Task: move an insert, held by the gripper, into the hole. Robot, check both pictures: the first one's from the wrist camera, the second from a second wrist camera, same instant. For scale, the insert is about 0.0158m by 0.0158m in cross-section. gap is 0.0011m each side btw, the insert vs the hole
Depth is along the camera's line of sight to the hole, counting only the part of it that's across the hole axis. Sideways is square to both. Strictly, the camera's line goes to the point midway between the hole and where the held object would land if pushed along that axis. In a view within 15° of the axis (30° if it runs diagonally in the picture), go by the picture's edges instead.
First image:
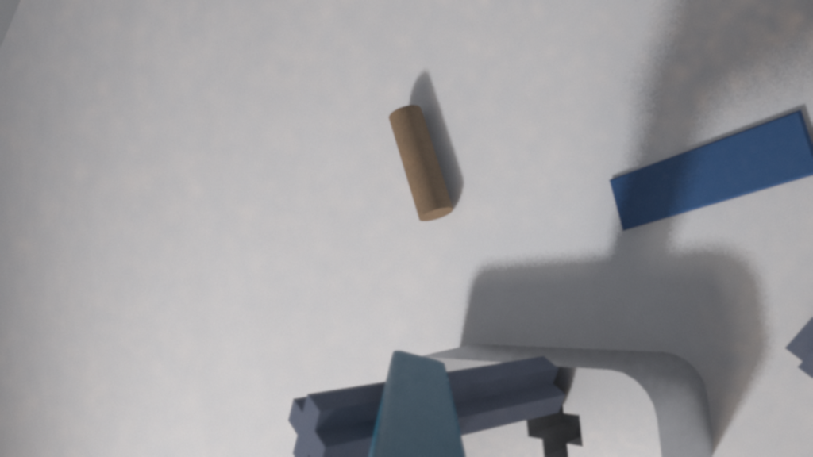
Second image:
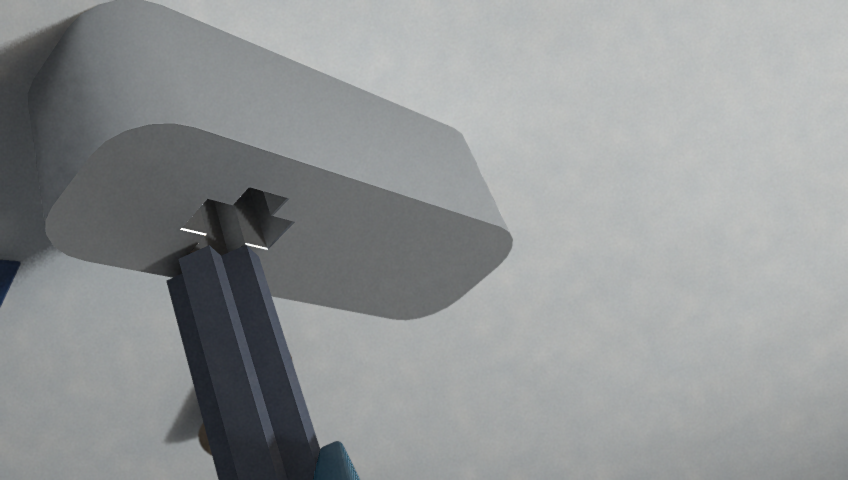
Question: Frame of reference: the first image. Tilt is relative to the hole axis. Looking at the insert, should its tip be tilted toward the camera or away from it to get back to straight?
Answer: away
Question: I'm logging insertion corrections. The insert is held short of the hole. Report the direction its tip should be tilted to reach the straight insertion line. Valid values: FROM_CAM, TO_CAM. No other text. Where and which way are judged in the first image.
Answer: FROM_CAM
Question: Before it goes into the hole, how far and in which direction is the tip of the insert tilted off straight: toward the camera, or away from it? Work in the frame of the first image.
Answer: 3° toward the camera
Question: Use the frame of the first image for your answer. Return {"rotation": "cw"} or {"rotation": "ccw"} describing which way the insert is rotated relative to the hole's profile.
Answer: {"rotation": "cw"}
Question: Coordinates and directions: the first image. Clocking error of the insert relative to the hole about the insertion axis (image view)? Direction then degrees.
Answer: CW 31 deg
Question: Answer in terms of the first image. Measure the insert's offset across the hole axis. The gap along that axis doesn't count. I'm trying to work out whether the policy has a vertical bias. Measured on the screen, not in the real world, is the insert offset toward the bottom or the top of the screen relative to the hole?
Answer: Top
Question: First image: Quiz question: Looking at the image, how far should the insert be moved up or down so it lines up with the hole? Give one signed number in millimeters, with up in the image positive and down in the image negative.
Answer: -11 mm
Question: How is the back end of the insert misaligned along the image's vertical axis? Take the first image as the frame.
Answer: Tilted up
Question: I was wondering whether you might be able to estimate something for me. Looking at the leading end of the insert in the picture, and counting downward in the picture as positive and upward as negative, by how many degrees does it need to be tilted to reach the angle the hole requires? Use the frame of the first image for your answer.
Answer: -5°
